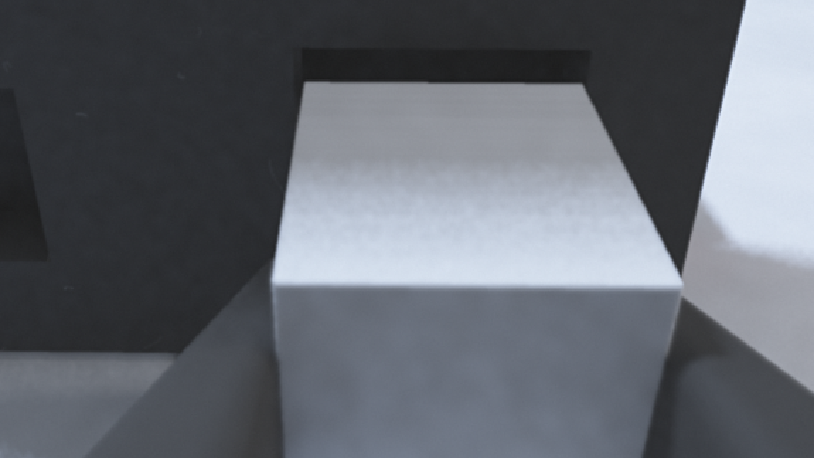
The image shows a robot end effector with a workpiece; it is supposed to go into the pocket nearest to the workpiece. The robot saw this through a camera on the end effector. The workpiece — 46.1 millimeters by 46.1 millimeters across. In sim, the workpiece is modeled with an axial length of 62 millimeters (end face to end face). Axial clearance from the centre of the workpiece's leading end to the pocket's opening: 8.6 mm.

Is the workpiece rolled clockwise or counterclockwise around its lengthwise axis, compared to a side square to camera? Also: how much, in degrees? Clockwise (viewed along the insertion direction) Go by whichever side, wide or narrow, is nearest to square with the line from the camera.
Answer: Clockwise, 9 degrees

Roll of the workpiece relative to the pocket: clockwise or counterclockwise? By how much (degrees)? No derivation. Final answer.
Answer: 0 degrees

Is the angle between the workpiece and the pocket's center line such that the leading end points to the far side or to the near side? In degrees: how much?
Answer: 0 degrees
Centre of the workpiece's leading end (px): (436, 205)
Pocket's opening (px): (434, 183)
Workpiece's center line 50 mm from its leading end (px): (457, 379)
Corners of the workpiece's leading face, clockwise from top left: (305, 81), (581, 83), (549, 311), (312, 309)
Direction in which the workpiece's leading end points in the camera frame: [0.01, -0.56, 0.83]
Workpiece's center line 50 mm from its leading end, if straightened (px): (457, 380)
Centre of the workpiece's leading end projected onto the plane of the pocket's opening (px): (433, 183)
